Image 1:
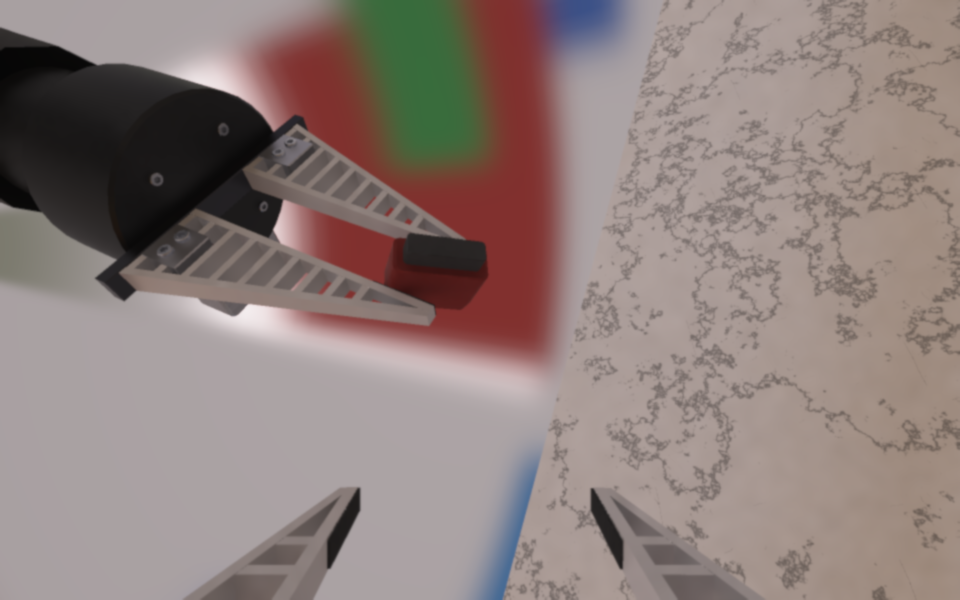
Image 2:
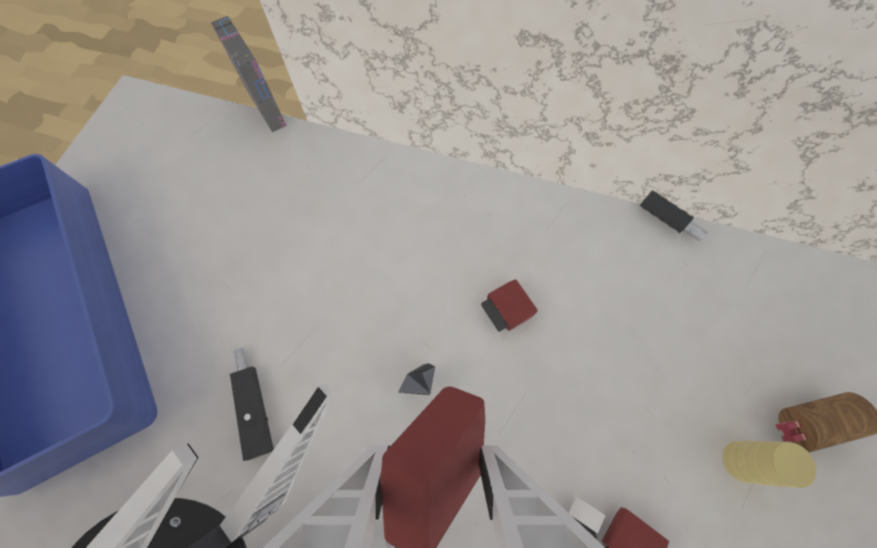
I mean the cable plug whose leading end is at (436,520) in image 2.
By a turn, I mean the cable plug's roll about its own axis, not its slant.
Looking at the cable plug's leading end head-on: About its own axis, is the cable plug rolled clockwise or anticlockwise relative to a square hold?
anticlockwise

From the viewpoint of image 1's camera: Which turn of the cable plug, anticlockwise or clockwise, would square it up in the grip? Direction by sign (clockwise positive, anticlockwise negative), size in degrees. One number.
31

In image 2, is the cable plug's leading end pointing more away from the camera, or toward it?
away
